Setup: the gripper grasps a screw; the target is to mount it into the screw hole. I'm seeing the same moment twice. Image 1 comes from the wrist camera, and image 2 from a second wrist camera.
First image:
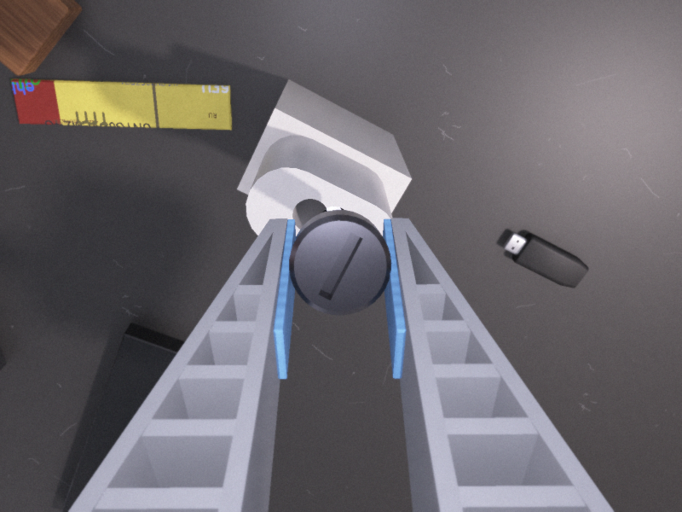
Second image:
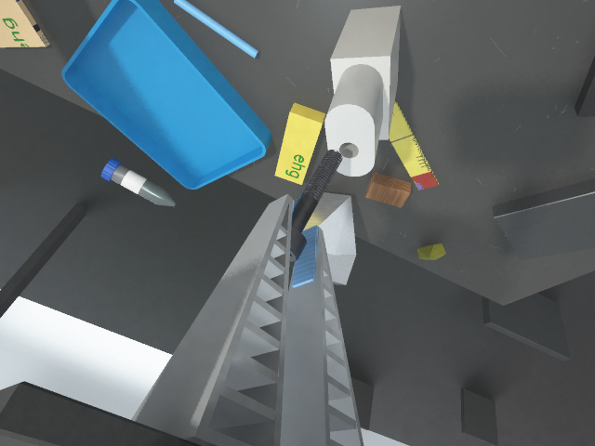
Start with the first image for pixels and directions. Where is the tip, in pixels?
(334, 222)

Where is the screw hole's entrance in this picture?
(310, 216)

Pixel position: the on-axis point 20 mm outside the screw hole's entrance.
(307, 248)

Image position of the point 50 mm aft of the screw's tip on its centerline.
(340, 264)

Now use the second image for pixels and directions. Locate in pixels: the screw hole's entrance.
(348, 150)

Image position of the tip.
(334, 155)

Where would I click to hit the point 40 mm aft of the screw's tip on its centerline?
(294, 226)

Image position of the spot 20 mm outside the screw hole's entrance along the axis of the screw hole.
(341, 180)

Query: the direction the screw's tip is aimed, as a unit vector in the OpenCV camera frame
[0.45, -0.78, 0.44]

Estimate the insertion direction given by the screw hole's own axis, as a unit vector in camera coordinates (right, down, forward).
[0.26, -0.76, 0.60]

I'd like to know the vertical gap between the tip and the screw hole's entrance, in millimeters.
9.4 mm

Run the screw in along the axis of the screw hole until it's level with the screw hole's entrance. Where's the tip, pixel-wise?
(338, 142)

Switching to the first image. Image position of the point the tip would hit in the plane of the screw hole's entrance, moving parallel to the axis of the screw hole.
(334, 208)

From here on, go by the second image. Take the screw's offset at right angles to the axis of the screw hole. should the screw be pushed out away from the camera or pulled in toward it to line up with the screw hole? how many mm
pushed out away from the camera, 3.0 mm

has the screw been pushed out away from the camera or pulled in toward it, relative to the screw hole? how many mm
pulled in toward the camera, 3.0 mm

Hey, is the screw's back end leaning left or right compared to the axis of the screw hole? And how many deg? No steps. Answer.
Left, 10.8°

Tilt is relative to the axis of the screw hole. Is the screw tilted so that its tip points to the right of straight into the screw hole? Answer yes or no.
yes

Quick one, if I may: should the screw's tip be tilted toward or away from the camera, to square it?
Away
